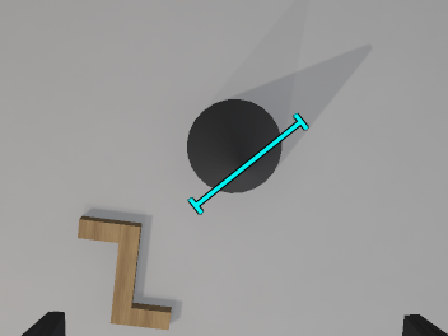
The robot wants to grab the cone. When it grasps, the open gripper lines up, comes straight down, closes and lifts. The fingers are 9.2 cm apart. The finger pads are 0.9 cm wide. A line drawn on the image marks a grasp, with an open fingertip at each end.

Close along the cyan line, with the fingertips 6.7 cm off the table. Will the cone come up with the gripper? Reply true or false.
true
